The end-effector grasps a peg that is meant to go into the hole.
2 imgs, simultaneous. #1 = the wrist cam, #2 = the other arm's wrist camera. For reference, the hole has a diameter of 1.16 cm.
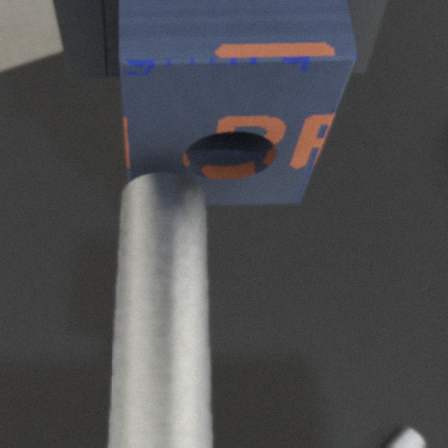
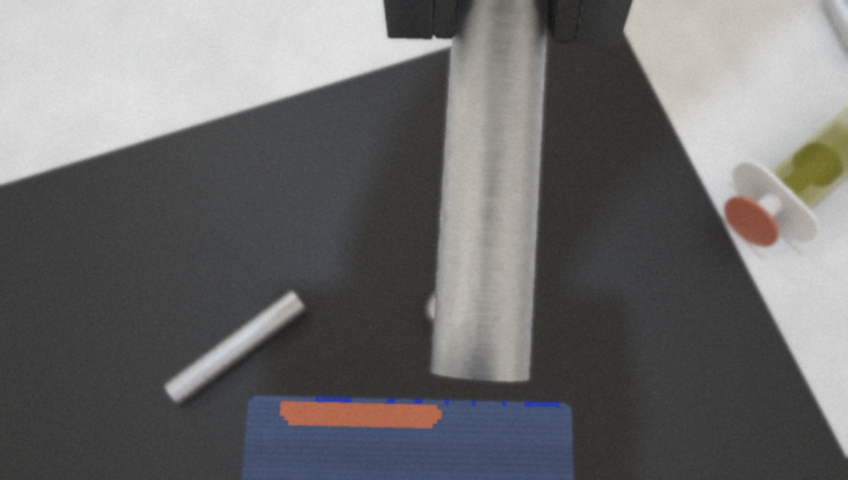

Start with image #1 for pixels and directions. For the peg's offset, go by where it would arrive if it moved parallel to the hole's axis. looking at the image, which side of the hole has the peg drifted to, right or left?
left

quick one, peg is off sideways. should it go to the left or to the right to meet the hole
to the right

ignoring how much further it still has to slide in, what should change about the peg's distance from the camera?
make it closer

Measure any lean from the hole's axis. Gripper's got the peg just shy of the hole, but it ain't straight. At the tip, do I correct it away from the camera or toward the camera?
Toward

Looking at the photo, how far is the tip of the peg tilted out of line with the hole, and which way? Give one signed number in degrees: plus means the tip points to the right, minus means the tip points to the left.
2°

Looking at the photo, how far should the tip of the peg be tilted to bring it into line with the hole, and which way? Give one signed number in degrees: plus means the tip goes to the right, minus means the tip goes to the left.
-2°
